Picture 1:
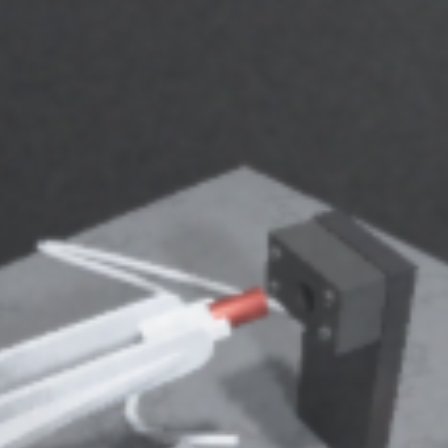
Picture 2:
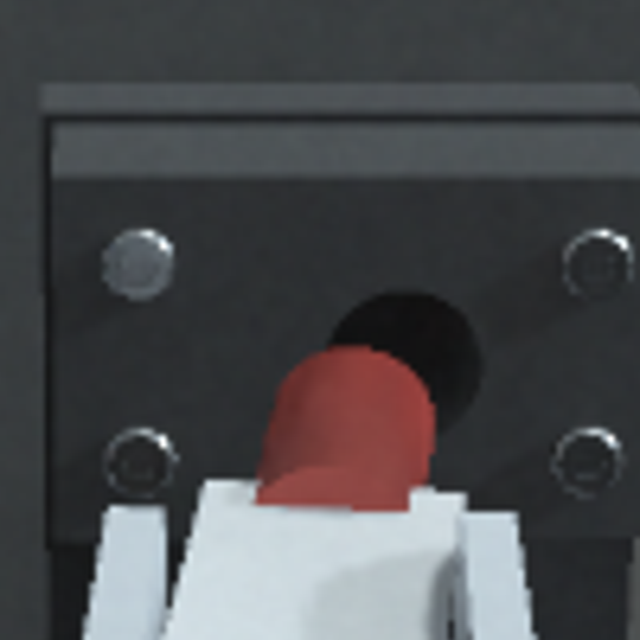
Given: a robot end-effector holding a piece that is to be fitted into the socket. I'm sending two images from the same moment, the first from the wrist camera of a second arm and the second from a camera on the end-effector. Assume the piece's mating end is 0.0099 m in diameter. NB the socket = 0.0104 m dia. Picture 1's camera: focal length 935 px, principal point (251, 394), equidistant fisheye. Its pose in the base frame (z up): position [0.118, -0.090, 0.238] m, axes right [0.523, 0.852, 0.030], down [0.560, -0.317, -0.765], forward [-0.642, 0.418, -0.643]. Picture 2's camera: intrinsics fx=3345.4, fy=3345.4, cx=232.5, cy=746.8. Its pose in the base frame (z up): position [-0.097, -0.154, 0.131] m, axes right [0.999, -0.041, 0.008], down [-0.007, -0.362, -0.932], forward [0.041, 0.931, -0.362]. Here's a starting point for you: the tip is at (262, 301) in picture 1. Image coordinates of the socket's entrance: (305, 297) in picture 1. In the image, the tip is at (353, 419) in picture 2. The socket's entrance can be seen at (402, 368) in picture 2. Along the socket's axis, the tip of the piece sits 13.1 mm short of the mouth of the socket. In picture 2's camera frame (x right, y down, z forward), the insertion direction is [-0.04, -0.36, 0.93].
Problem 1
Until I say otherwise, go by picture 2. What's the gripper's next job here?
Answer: Tilt the piece's rear end 11 degrees to the right and 6 degrees nearer to the camera, pivoting on its tip. Move the piece 3.9 mm to the right and 1.6 mm further from the camera. Then push it straight in.
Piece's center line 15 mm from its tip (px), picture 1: (218, 316)
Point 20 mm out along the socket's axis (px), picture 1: (250, 314)
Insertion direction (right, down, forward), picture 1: [0.85, -0.32, 0.42]
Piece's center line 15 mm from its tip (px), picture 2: (332, 528)
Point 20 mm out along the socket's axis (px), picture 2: (432, 455)
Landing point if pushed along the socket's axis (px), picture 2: (338, 364)
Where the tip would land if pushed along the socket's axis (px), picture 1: (298, 289)
